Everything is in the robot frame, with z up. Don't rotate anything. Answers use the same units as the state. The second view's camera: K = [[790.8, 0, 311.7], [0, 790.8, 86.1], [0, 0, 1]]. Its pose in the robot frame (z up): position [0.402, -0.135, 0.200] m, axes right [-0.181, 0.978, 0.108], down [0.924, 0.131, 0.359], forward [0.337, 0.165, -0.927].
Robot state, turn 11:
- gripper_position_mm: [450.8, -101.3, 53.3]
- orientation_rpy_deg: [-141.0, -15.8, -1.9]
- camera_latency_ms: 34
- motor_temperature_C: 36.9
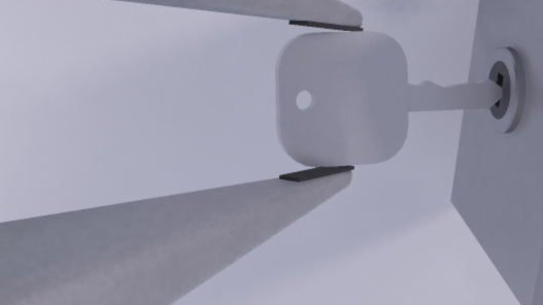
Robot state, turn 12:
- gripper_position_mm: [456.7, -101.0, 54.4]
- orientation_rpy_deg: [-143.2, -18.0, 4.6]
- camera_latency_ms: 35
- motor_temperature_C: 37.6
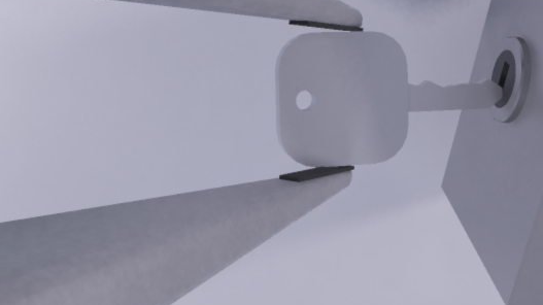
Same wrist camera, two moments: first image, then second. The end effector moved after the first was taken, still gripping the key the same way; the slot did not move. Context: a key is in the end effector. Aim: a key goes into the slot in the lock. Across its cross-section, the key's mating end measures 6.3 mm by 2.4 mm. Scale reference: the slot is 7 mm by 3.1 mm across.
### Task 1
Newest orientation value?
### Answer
[-143.2, -18.0, 4.6]

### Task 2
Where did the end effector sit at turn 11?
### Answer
[450.8, -101.3, 53.3]
